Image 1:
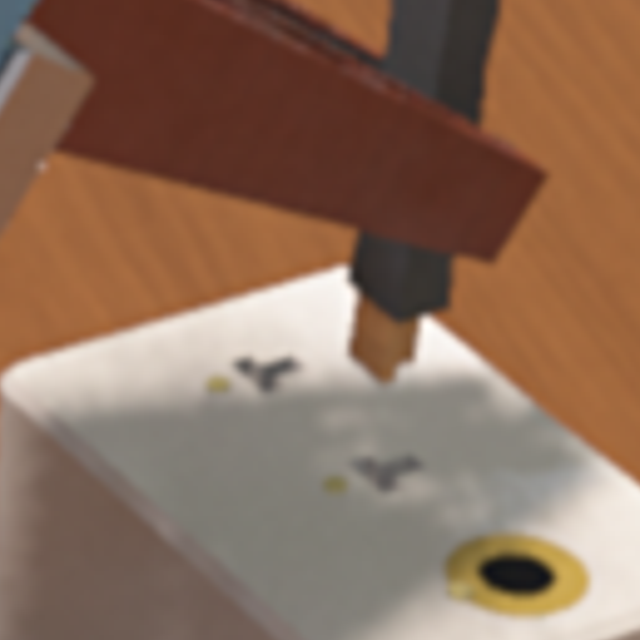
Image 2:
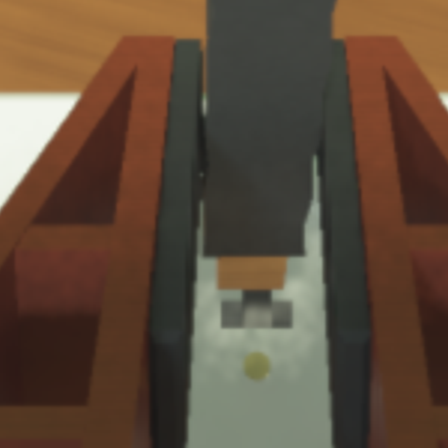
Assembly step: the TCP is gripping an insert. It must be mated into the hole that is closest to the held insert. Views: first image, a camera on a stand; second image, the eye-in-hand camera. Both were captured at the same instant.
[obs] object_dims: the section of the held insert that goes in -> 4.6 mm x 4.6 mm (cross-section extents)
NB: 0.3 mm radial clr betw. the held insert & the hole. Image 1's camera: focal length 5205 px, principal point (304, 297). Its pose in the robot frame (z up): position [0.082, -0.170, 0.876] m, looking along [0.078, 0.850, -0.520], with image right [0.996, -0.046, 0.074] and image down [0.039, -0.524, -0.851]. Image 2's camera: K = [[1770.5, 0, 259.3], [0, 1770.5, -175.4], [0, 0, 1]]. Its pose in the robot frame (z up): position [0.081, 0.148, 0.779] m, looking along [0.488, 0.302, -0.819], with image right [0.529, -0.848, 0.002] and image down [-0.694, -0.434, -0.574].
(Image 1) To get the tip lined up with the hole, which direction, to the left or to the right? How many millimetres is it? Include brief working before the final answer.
Tip at (386, 364), hole at (391, 469)
Gap along the axis ≈ 9.9 mm
Pushed straight in, it lands at (376, 469)
Its miss has a component of 15.3 px to the left
Scale that way ≈ 12.63 px/mm
Offset = 15.3 / 12.63 = 1.2 mm
Answer: 1.2 mm right
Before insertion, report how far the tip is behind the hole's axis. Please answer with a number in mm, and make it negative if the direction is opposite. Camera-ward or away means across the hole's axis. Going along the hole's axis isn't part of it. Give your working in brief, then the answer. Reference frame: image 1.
Image 1: tip at (386, 364), hole at (391, 469)
Image 2: tip at (249, 259), hole at (257, 294)
Let g be the gap along the axis, d the offset away from image 1's camera, and s the offset to the right in image 1
s ≈ -1.2 mm
In image 1 it looks 8.1 mm out along the axis: 0.84 g + 0.55 d = 8.1
In image 2 it looks -0.5 mm across the axis (right is positive): -0.78 d + 0.62 s = -0.5
Solving: g = 9.8 mm, d = -0.3 mm
Answer: -0.3
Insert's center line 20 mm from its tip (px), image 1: (422, 144)
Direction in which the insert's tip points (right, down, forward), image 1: [-0.13, 0.84, 0.52]
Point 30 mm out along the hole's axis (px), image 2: (257, 118)
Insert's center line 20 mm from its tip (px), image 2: (260, 123)
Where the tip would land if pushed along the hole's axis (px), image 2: (249, 309)
